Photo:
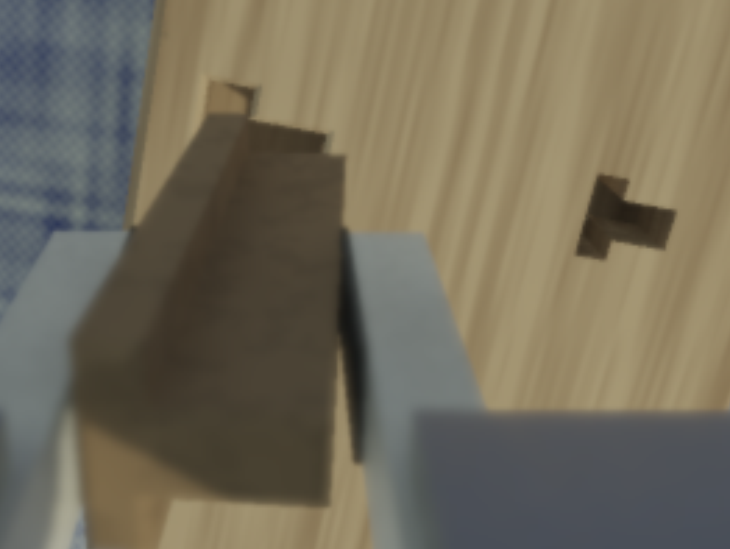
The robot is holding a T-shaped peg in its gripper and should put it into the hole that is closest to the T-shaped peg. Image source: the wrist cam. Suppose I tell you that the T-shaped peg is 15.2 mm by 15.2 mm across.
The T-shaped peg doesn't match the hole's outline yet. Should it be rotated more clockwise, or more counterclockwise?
It should be rotated more clockwise.
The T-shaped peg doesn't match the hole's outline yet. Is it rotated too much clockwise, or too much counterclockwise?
It's rotated too much counterclockwise.
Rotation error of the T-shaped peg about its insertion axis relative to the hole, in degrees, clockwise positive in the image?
-10.1
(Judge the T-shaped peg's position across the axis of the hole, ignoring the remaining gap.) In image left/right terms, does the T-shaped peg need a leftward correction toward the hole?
Yes
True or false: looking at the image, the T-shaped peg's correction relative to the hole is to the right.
False
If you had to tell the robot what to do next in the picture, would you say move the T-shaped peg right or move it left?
I'd say move it left.
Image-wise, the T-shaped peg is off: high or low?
High
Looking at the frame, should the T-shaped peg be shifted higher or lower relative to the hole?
Lower
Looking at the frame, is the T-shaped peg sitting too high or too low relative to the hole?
Too high
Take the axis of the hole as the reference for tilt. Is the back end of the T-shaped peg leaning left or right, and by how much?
Left, 2.6°
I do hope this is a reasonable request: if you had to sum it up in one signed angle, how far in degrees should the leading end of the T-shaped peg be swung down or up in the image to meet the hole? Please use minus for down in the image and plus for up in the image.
-4.0°
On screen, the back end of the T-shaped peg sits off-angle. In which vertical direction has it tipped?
Down
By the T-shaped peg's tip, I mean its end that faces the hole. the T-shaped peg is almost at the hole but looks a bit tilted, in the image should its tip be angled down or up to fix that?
its tip should be angled down.
